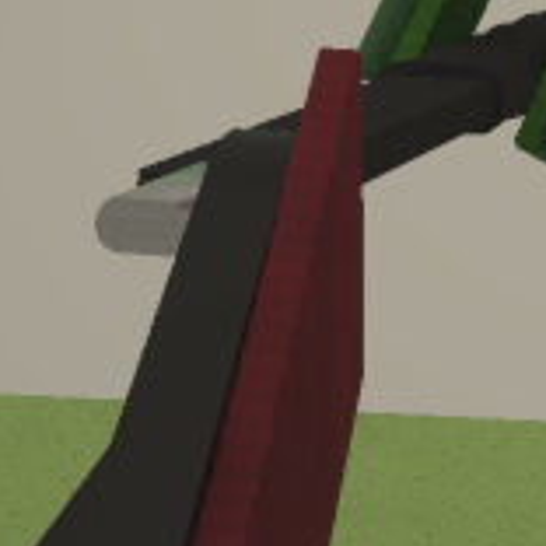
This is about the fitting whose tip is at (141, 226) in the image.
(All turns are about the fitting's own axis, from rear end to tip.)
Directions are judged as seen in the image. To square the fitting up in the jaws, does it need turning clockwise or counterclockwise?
Clockwise
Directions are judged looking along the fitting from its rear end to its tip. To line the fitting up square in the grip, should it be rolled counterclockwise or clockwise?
Counterclockwise
